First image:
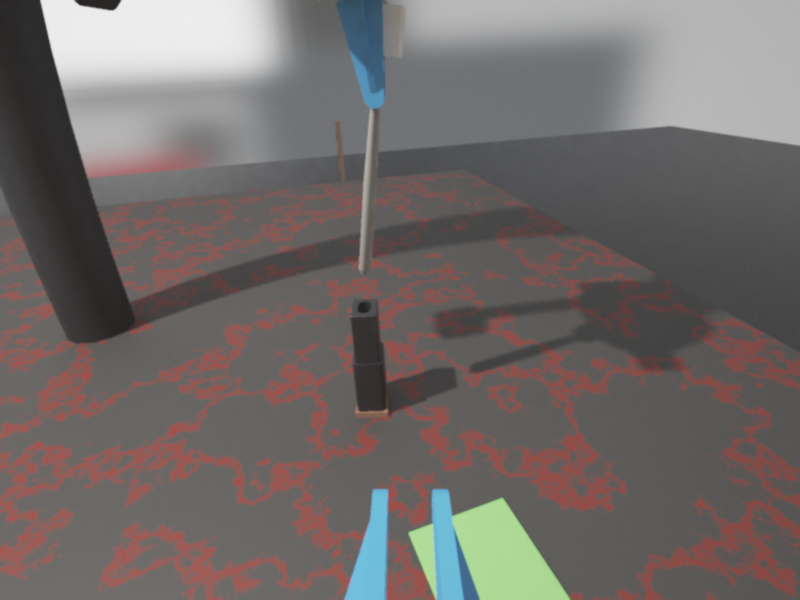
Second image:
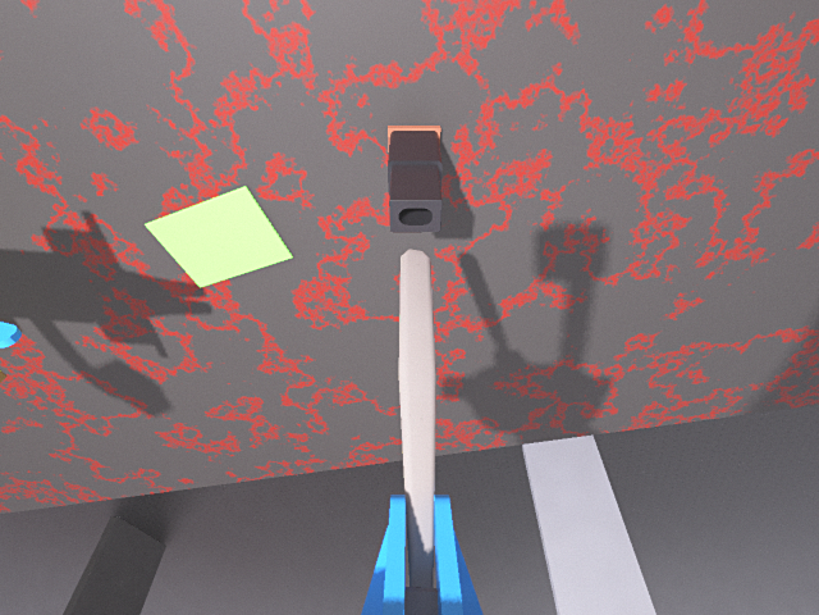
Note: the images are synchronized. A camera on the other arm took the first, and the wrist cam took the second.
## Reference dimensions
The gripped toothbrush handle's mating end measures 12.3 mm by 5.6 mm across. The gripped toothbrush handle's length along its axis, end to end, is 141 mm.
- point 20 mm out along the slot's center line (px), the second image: (416, 242)
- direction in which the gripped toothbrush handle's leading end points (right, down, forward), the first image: [-0.09, 0.88, 0.47]
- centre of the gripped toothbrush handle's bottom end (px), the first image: (364, 272)
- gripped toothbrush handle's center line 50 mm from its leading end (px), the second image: (417, 356)
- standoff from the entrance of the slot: 2.44 cm
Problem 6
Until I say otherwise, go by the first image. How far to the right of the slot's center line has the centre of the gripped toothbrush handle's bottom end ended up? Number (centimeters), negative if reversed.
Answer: +0.23
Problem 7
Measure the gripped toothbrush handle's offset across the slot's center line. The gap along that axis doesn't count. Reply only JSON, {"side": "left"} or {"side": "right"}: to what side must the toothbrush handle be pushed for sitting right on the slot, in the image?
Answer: {"side": "left"}
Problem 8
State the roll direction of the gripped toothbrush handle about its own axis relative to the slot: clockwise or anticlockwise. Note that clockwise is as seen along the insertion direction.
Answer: clockwise
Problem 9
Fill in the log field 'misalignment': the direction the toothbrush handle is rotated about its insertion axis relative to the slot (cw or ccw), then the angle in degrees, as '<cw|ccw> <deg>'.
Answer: cw 13.0
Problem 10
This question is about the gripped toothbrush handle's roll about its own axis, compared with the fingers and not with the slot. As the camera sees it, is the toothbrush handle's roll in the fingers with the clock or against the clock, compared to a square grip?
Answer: with the clock
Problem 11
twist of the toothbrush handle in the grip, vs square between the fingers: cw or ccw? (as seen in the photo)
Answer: cw
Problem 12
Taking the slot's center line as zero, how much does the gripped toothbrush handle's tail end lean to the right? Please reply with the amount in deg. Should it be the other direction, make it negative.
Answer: +7.7
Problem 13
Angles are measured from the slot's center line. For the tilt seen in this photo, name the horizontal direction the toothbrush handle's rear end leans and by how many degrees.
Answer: Right, 7.7°
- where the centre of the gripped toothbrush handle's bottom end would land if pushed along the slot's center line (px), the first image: (367, 307)
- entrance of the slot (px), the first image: (364, 307)
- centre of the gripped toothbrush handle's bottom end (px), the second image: (415, 253)
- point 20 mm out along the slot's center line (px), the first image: (361, 279)
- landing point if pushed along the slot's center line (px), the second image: (414, 221)
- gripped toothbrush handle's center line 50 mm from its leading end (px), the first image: (369, 192)
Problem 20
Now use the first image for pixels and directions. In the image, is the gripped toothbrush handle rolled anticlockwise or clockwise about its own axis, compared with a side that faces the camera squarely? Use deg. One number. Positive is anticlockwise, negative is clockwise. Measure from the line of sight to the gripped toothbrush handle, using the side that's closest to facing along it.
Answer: -15.6
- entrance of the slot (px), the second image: (415, 216)
